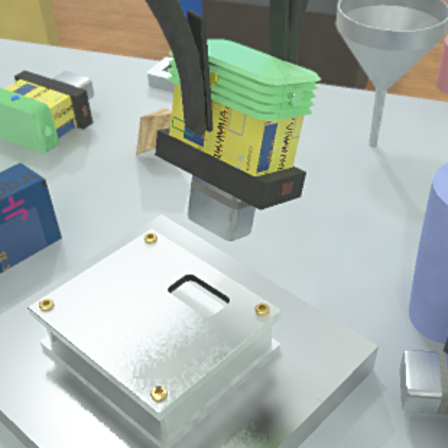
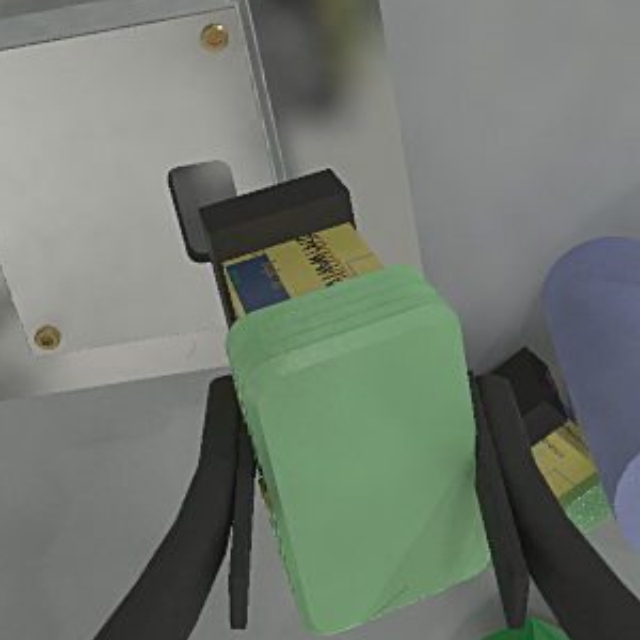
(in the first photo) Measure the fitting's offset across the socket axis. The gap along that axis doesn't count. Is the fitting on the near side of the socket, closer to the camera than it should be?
No
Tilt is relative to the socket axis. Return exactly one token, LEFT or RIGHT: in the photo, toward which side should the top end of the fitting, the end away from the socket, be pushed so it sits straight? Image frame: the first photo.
LEFT
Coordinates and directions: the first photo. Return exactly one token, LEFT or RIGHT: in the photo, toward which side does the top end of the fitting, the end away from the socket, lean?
RIGHT
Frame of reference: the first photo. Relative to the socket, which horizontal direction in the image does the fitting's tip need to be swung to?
Right
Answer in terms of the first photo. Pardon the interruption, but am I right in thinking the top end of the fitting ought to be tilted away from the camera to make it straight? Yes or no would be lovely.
No
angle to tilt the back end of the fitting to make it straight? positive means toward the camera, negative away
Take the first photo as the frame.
+12.5°
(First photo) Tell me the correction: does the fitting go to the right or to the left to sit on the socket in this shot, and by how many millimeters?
To the left, 9.7 millimeters
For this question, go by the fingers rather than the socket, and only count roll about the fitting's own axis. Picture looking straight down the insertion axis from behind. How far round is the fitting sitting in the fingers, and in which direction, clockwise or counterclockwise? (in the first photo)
11.2° counterclockwise
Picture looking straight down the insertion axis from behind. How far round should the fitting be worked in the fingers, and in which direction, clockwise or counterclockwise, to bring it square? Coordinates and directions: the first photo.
11.2° clockwise
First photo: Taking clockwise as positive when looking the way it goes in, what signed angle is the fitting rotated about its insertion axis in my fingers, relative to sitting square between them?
-11.2°
